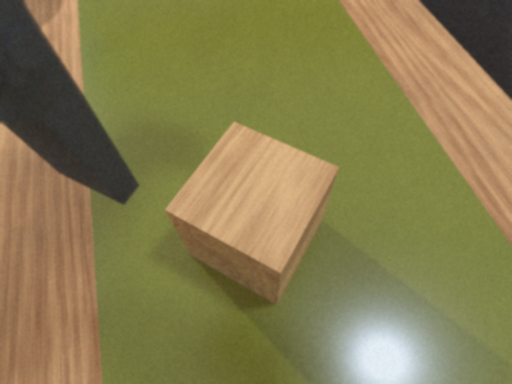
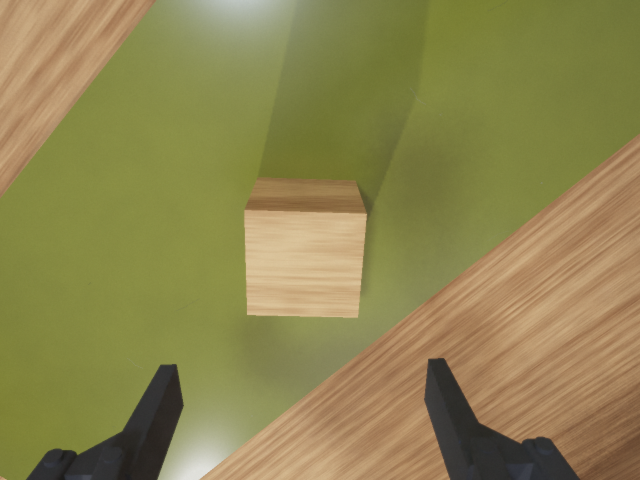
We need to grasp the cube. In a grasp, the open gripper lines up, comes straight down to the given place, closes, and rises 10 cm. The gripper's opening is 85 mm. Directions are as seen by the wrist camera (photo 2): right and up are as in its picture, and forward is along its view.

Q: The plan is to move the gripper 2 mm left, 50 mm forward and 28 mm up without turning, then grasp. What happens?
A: The fingers miss it, and close on air.

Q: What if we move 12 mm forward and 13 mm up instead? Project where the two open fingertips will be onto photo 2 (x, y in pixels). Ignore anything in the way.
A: [190, 340] and [418, 335]
